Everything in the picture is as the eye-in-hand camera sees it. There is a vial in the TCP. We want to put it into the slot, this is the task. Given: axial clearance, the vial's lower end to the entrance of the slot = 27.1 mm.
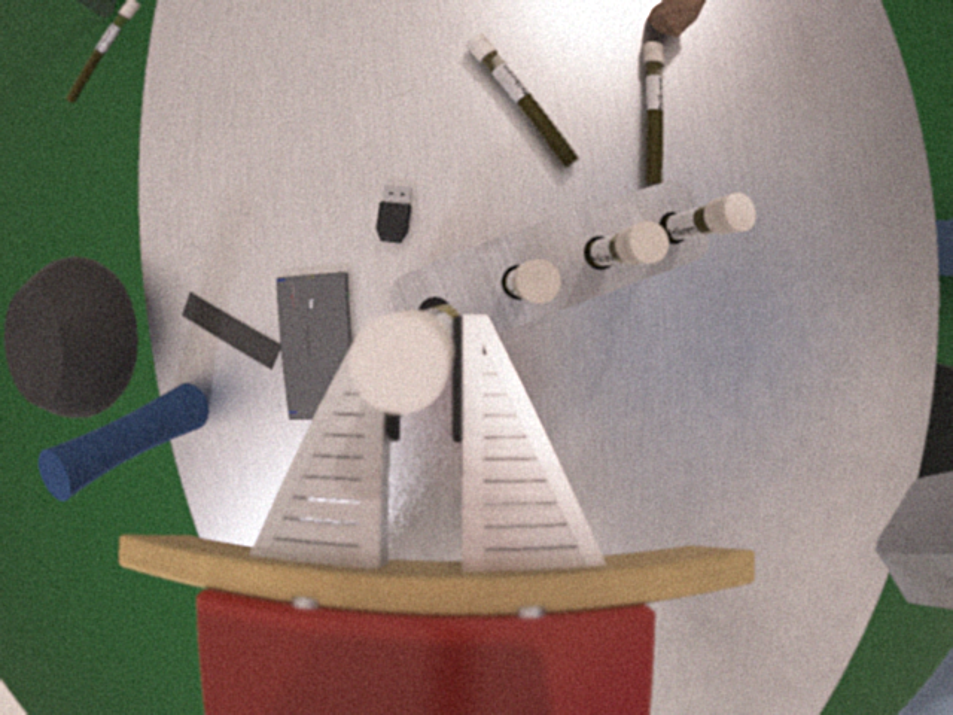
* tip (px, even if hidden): [445, 319]
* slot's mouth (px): [434, 314]
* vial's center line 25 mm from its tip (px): [439, 325]
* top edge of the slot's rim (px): [434, 296]
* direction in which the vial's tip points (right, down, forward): [0.01, -0.16, 0.99]
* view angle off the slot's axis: 6°
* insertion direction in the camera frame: [0.00, -0.18, 0.98]
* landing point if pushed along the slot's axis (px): [449, 314]
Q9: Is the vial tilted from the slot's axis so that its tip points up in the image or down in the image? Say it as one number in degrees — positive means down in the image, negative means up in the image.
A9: 1
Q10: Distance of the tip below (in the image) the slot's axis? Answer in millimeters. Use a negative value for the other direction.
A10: 0.0
